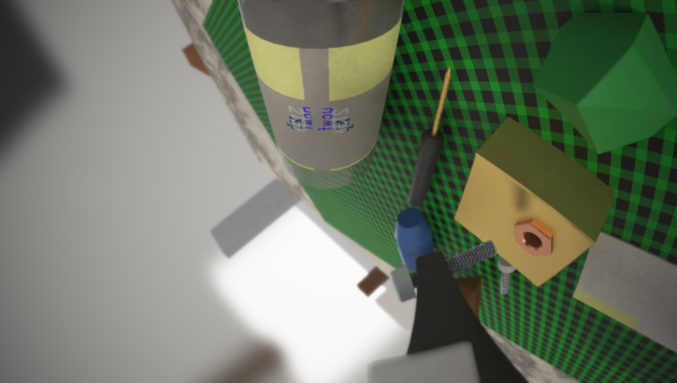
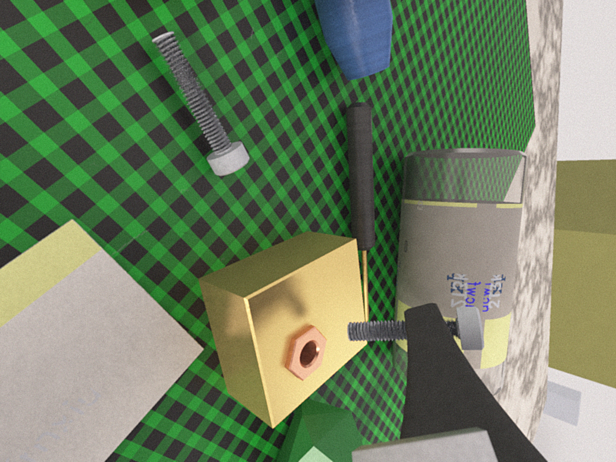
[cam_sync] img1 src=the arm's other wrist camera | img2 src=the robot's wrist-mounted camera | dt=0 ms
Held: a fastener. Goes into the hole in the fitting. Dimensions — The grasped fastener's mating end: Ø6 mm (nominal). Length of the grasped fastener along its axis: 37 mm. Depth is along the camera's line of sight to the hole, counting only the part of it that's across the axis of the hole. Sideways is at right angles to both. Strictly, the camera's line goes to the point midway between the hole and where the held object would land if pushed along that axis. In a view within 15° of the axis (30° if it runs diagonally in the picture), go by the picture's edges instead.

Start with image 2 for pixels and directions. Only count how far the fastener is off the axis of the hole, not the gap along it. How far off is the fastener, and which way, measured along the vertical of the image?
10.9 mm toward the top
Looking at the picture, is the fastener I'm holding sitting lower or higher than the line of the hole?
higher
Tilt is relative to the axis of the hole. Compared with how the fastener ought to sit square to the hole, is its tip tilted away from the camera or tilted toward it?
Toward it
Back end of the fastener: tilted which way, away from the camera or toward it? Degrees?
Away from the camera, 15°
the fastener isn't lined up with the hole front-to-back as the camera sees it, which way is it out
back, away from the camera
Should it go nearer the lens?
Yes
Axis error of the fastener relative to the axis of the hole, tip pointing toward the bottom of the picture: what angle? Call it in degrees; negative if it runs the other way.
23
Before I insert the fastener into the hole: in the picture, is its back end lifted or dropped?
Lifted
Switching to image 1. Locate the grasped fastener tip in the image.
(492, 247)
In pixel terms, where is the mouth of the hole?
(531, 241)
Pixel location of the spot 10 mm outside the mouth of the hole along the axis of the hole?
(517, 262)
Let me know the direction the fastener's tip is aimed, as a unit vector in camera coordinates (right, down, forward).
[0.94, -0.34, -0.05]
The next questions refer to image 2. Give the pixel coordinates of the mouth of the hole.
(309, 353)
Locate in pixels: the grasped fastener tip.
(349, 331)
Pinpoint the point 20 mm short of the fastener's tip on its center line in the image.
(416, 329)
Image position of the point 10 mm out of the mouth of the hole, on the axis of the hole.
(334, 366)
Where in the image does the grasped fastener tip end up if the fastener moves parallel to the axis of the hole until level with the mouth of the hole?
(328, 323)
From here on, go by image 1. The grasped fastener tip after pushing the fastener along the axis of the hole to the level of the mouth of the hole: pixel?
(505, 230)
